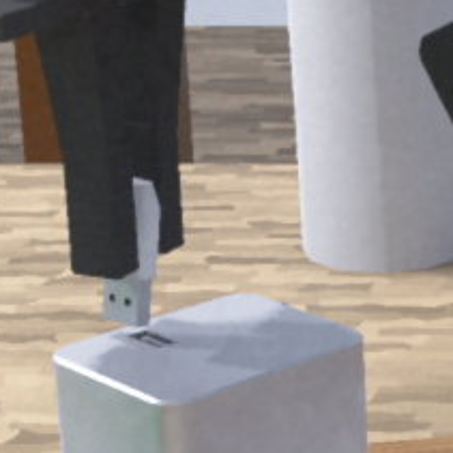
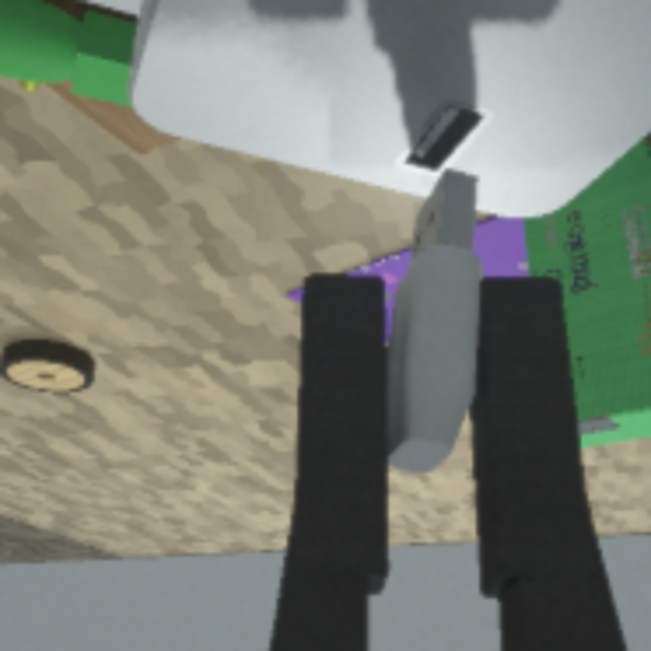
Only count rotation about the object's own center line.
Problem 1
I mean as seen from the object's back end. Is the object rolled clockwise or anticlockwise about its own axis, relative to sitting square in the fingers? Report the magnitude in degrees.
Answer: 13° clockwise
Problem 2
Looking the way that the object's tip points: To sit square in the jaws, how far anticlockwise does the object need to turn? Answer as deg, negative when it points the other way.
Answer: 13
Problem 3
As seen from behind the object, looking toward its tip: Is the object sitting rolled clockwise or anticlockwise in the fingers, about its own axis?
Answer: clockwise
